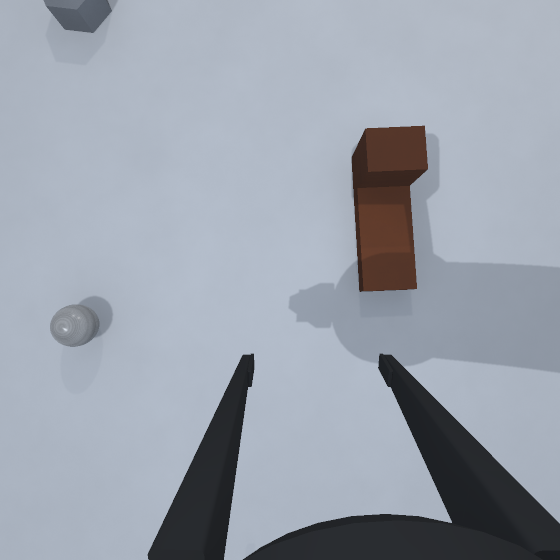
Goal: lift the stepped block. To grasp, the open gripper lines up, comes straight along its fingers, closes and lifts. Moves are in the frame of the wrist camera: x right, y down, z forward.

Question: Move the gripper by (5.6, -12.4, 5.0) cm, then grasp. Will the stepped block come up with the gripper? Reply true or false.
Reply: true

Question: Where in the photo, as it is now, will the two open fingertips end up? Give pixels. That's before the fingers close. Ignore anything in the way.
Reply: (350, 140) and (443, 140)

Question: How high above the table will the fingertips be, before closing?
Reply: 3.7 cm

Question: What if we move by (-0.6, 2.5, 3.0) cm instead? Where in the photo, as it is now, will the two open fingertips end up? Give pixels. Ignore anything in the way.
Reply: (247, 393) and (351, 393)

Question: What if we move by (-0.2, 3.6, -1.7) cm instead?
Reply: (246, 458) and (386, 458)

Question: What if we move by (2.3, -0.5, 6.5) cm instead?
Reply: (296, 329) and (384, 329)

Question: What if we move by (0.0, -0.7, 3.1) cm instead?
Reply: (258, 334) and (361, 334)
